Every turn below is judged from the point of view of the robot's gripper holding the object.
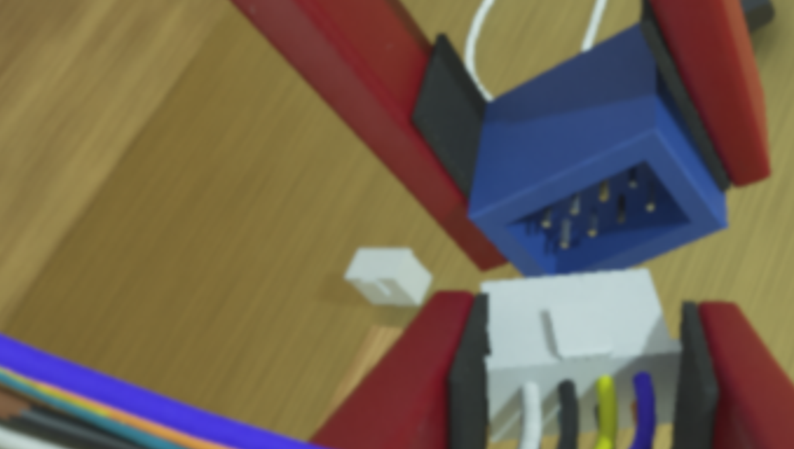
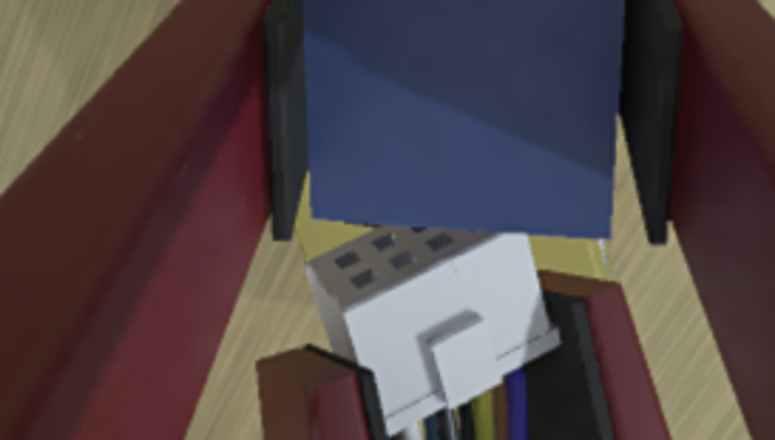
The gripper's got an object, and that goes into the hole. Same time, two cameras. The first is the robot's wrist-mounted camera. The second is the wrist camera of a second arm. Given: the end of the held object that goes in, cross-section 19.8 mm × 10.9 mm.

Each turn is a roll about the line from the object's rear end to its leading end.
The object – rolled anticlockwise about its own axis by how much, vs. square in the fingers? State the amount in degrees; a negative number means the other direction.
0
